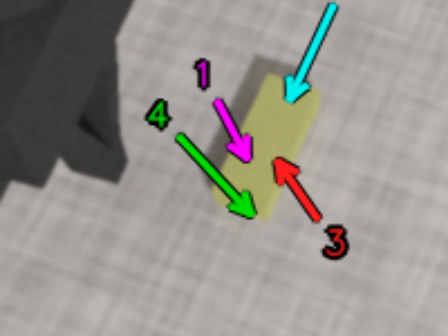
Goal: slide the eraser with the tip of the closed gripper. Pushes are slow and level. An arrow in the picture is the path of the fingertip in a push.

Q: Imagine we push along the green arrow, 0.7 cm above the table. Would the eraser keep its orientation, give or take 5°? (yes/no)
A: no
